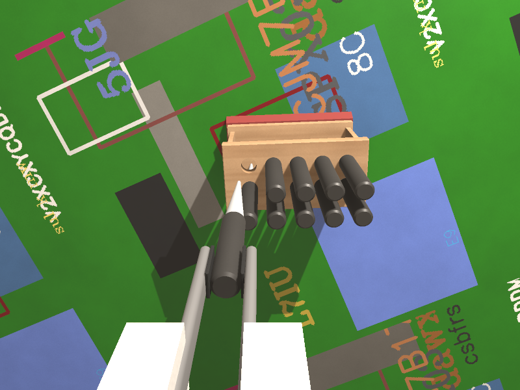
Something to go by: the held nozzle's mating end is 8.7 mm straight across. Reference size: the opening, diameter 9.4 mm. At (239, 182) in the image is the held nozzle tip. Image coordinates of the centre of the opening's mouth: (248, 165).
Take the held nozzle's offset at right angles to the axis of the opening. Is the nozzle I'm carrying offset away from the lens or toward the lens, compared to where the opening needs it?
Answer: It's offset toward the lens.

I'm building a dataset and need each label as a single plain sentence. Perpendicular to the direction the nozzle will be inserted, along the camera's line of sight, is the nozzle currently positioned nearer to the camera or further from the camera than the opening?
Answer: It is positioned nearer to the camera.

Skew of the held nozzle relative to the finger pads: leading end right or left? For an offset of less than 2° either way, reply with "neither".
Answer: neither

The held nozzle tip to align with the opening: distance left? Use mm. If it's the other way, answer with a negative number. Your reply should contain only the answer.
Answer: -4

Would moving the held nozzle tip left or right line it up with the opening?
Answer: Right

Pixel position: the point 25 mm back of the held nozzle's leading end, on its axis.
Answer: (236, 200)

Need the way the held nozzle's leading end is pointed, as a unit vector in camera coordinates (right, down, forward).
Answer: [0.00, -0.37, 0.93]

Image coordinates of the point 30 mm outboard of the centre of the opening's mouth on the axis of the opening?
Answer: (247, 183)

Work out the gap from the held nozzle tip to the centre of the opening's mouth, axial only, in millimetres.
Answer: 35

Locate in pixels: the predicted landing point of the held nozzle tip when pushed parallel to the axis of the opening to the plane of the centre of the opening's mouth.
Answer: (241, 162)

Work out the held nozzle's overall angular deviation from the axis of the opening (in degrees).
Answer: 0
